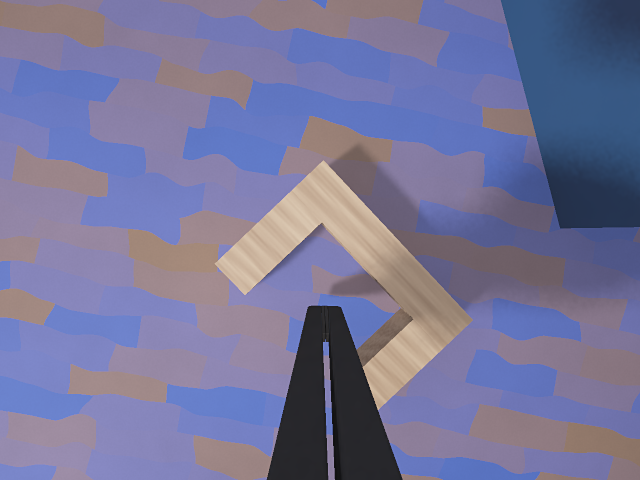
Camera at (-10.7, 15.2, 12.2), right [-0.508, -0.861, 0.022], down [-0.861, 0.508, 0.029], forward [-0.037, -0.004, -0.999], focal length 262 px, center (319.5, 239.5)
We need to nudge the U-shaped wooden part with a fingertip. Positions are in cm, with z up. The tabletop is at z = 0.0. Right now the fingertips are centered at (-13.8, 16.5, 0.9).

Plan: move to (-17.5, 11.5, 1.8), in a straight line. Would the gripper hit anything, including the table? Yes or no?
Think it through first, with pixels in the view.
Path of the gripper's tip: (324, 309) to (475, 331)
Height above the table: 0.9 cm to 1.8 cm
After 2.5 cm, a finger hits the U-shaped wooden part at (402, 330).
Answer: Yes
